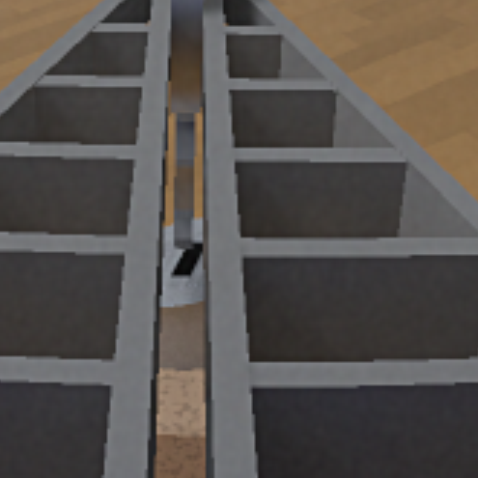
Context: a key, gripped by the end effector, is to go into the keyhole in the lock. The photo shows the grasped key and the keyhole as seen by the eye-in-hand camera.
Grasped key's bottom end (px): (183, 243)
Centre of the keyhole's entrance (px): (189, 259)
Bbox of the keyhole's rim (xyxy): [169, 241, 208, 277]
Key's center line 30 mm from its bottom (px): (186, 48)
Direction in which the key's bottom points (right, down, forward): [-0.03, 0.93, 0.37]
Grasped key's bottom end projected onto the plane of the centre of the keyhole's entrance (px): (188, 259)
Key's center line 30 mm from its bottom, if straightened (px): (128, 48)
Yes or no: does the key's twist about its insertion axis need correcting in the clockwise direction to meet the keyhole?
Yes
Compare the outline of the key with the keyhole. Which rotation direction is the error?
Counterclockwise
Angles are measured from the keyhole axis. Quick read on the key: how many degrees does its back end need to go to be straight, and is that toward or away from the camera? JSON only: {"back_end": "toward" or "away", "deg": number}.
{"back_end": "away", "deg": 7}
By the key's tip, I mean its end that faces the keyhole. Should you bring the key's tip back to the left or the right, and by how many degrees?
The right, 14°
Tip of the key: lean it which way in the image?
Right
